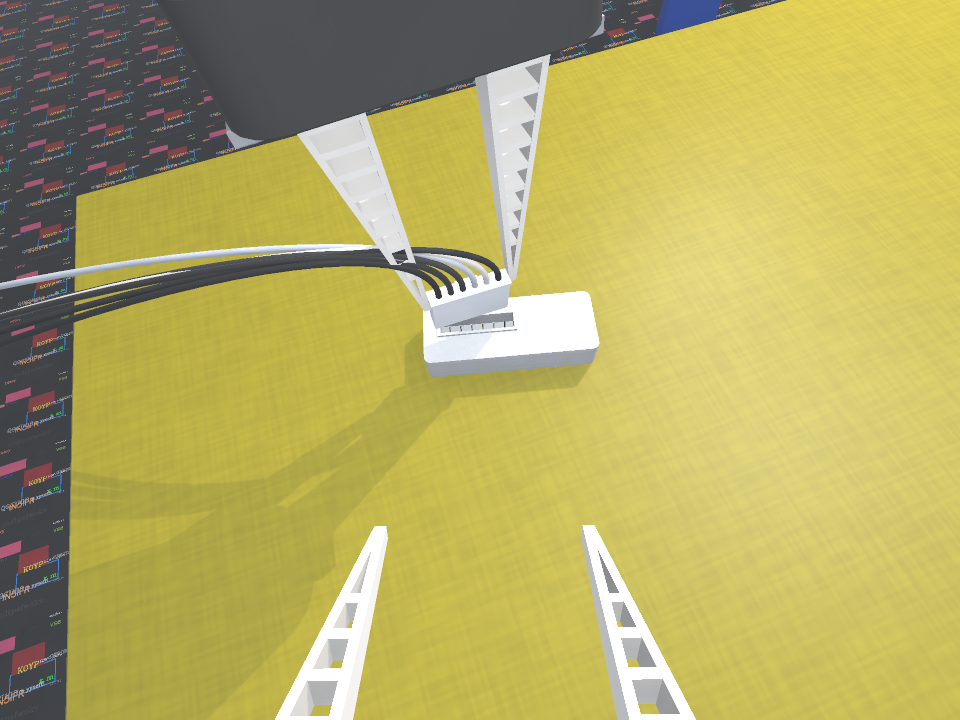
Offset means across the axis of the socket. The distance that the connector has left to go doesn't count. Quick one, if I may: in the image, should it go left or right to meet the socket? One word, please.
right
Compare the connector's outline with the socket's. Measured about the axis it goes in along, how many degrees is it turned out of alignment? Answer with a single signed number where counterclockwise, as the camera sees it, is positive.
+16 degrees
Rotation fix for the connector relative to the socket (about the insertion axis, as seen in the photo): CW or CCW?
CW
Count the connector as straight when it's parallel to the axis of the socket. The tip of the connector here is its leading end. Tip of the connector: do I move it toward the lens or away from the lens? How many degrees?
Toward the lens, 3°
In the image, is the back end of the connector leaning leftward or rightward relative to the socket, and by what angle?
Rightward, 4°
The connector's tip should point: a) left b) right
b
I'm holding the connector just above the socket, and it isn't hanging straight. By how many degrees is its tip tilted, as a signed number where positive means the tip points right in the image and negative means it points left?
-4°
